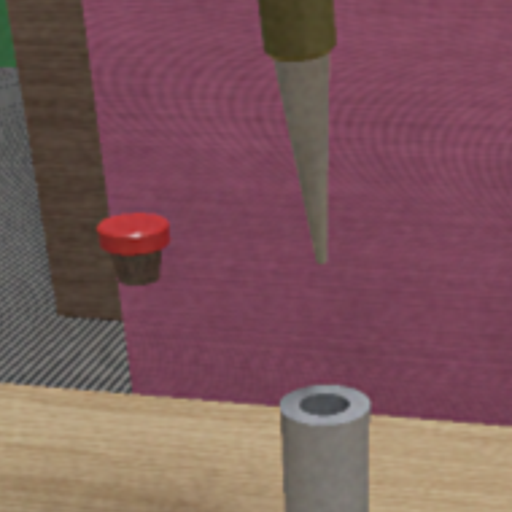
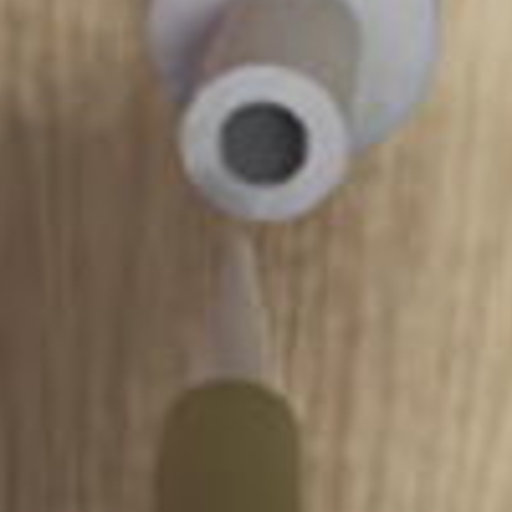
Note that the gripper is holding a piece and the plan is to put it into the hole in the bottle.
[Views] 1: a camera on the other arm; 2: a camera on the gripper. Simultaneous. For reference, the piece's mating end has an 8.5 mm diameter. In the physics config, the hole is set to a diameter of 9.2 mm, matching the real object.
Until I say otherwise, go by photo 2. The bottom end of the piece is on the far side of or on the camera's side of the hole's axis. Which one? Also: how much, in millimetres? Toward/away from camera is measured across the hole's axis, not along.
0 mm
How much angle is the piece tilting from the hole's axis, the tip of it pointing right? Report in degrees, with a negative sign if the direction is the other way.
-5
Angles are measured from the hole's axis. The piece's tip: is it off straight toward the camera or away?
Toward, by 2°.
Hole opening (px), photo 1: (324, 404)
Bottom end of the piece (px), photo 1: (321, 261)
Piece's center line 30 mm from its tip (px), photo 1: (302, 65)
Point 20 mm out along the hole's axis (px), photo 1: (322, 294)
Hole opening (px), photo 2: (263, 144)
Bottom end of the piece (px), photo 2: (239, 245)
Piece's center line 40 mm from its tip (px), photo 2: (228, 496)
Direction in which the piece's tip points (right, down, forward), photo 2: [-0.03, -0.62, 0.79]
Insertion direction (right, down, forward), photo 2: [0.05, -0.56, 0.82]
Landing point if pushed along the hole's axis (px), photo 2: (265, 144)
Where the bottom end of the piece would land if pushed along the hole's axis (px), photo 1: (324, 404)
